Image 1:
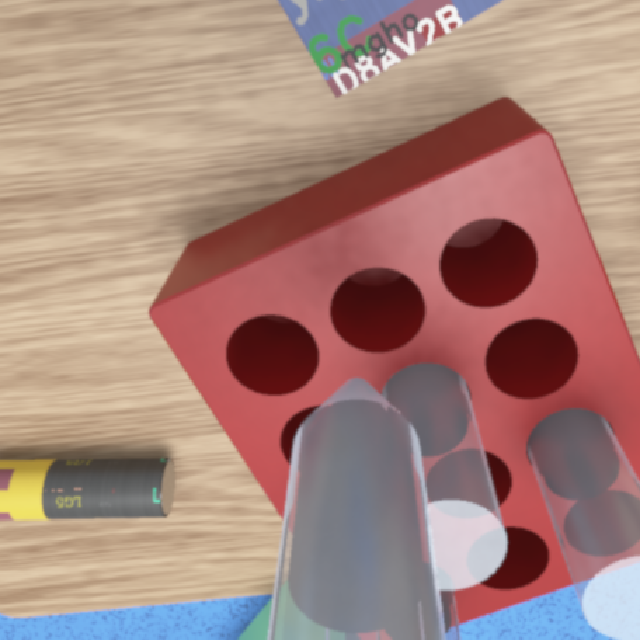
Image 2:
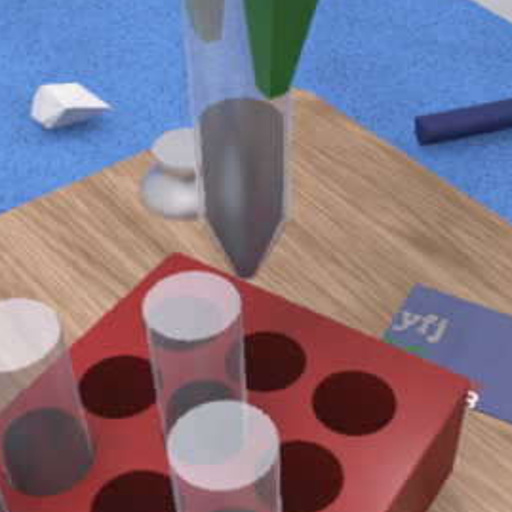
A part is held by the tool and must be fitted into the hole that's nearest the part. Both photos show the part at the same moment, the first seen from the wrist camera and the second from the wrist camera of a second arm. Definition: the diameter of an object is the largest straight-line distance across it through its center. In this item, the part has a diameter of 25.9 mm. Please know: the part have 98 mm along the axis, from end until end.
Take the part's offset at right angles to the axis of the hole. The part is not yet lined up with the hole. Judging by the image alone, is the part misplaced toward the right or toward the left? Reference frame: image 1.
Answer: Toward the left

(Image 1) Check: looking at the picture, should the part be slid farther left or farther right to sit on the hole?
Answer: Farther right

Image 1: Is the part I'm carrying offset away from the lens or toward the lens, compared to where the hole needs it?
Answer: It's offset away from the lens.

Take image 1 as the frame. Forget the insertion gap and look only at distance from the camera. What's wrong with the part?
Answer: Too far from the camera.
